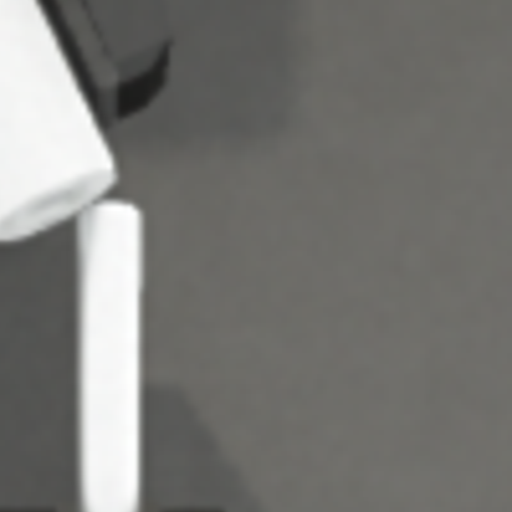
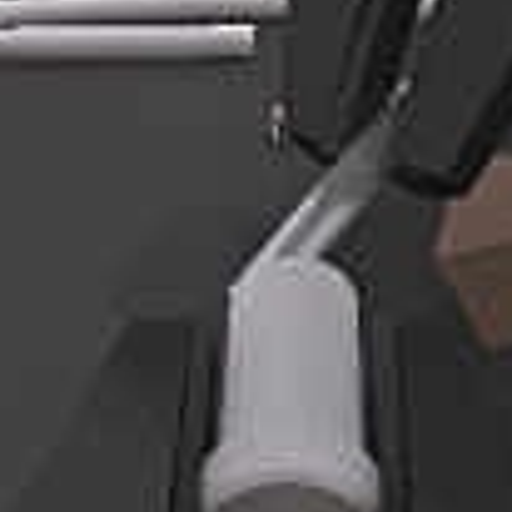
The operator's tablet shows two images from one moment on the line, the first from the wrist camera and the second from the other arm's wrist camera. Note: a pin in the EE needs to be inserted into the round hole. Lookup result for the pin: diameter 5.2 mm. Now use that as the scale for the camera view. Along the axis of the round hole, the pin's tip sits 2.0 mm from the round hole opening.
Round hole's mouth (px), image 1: x=52, y=206
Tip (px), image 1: x=110, y=210
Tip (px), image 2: x=247, y=310
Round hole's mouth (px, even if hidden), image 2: x=293, y=309
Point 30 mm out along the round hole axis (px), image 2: x=297, y=137
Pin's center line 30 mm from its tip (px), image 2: x=374, y=154
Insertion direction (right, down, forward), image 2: [-0.01, 0.70, -0.71]
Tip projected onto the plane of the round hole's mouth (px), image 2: x=246, y=324
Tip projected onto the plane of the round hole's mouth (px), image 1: x=99, y=188

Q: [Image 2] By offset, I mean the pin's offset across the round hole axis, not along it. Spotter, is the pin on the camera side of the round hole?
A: No

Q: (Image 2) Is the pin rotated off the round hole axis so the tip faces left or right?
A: Left

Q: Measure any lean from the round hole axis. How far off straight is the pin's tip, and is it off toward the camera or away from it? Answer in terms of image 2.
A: 2°, away from the camera
